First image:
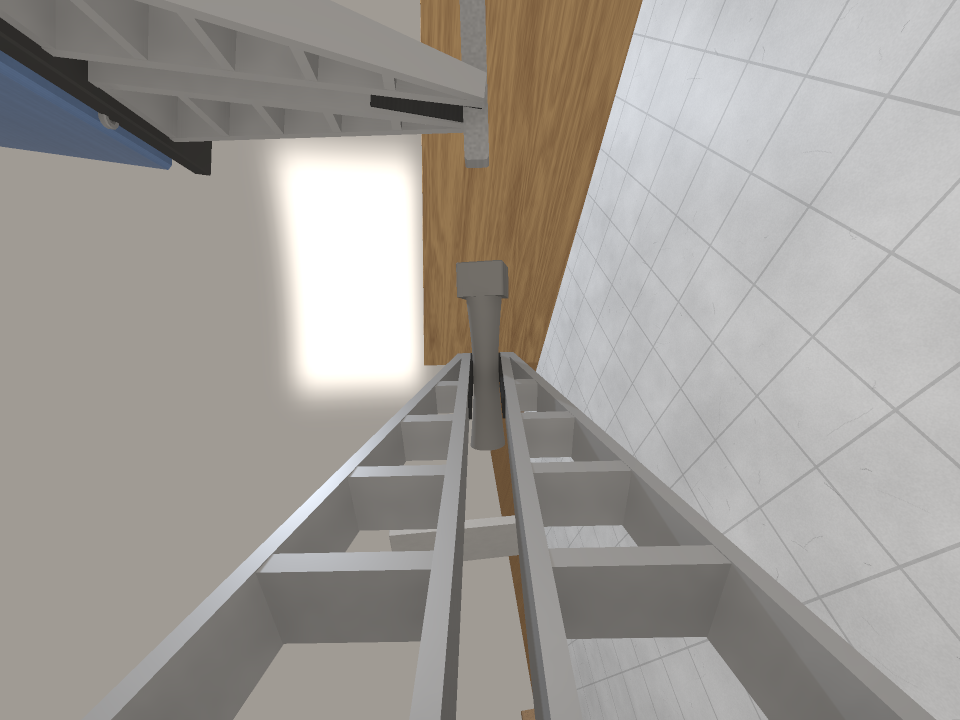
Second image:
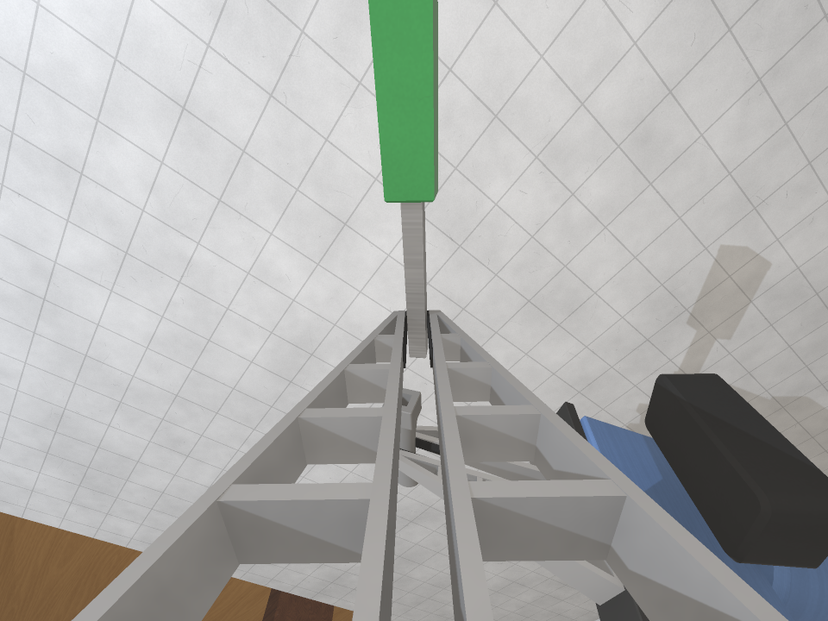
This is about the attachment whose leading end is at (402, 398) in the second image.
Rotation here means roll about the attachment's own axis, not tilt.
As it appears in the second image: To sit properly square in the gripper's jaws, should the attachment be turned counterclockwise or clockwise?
counterclockwise
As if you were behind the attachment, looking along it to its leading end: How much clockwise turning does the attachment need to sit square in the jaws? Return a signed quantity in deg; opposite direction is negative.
11
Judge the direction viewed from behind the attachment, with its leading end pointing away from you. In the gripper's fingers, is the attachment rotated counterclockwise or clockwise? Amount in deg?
11 deg counterclockwise
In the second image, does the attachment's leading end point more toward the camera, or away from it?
toward
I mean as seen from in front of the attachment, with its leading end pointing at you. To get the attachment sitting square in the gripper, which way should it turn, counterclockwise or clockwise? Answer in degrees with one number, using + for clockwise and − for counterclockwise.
-11
